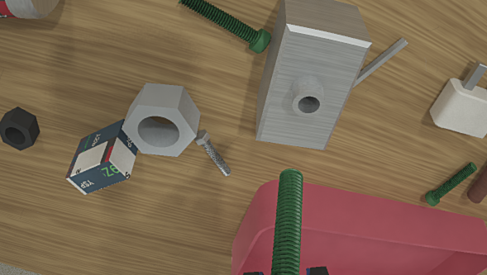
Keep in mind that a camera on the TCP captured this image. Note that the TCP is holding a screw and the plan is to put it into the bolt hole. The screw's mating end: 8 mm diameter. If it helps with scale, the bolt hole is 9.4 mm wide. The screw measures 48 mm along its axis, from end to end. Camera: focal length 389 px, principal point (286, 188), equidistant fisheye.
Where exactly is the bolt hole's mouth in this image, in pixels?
(308, 104)
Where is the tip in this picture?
(291, 176)
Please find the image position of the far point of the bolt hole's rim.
(309, 113)
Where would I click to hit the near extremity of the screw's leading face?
(290, 167)
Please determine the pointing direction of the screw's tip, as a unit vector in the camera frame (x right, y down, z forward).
[0.05, -0.73, 0.68]
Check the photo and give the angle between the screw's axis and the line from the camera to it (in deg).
46°
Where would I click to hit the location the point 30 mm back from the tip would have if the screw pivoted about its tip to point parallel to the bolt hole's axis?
(295, 257)
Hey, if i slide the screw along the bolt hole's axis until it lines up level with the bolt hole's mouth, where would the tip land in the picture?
(287, 92)
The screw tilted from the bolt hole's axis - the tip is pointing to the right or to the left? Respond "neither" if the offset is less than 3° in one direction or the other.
Right
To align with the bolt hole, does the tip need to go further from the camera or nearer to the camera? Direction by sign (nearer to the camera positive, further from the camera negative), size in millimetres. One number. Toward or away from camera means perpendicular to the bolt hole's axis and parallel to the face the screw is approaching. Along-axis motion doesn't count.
-8
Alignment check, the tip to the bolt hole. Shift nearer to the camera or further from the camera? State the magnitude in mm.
Further, 8 mm
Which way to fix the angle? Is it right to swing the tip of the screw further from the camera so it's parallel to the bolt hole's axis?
No
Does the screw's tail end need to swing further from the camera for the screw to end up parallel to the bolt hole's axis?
Yes
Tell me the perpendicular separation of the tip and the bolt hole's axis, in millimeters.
12 mm
